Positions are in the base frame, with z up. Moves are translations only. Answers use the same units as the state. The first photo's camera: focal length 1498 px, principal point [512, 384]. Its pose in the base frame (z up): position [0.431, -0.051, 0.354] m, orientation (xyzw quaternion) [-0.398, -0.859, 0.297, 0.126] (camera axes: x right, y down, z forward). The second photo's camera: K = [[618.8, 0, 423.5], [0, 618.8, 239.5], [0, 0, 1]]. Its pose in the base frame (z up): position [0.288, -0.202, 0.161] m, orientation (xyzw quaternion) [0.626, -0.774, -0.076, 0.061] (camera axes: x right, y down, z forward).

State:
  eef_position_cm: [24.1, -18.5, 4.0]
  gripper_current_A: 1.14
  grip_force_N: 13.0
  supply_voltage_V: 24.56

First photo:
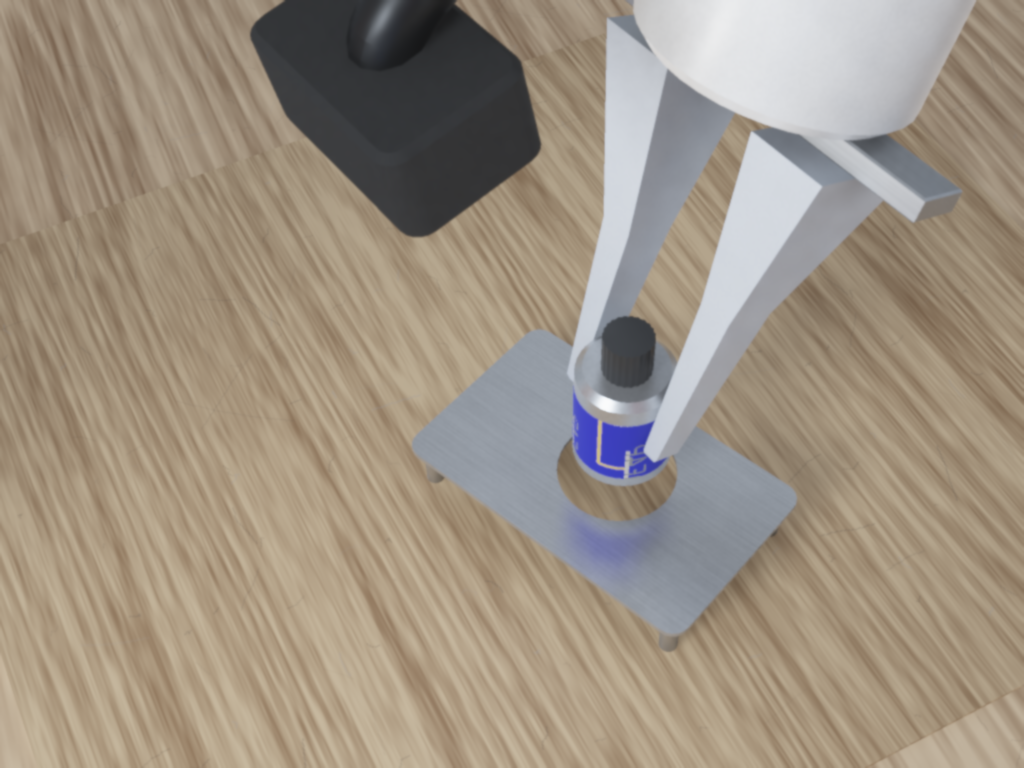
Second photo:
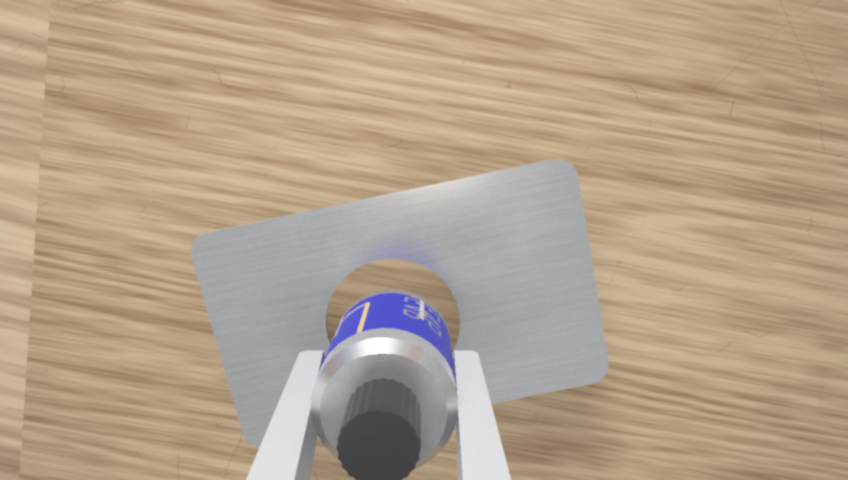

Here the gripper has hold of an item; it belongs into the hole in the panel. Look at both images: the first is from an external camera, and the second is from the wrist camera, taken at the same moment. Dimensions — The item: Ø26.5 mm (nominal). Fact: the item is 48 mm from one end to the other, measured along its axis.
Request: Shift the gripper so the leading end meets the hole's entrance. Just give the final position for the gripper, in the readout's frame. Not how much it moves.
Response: [24.3, -18.5, 3.2]
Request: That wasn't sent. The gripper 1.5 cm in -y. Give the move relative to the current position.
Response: [0.0, -1.5, 0.0]
